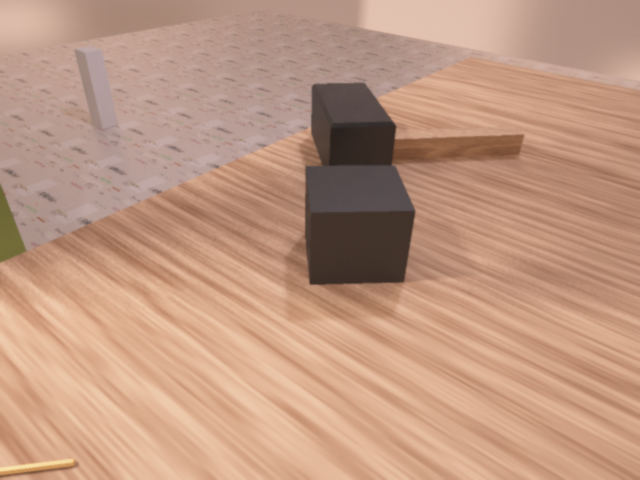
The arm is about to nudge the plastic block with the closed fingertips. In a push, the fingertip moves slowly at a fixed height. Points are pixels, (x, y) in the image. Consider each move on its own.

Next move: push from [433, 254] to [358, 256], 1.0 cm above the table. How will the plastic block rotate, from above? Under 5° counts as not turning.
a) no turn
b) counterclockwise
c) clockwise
c

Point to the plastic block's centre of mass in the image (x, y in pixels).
[353, 223]

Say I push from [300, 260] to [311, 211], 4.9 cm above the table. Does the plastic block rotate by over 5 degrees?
Yes.

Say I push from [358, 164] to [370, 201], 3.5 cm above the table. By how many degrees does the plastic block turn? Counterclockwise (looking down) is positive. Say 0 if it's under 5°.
-19

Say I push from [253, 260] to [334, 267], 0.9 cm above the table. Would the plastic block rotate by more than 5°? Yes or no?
Yes

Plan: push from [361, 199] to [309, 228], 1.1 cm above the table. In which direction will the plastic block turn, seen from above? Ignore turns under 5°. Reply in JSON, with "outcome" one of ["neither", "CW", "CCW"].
{"outcome": "CCW"}

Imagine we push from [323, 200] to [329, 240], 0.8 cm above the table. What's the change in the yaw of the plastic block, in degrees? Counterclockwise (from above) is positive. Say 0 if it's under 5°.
24

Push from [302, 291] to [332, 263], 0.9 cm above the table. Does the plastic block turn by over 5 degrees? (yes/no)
yes

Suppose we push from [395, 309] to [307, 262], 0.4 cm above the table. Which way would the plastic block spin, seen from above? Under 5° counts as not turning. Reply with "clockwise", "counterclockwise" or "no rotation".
clockwise
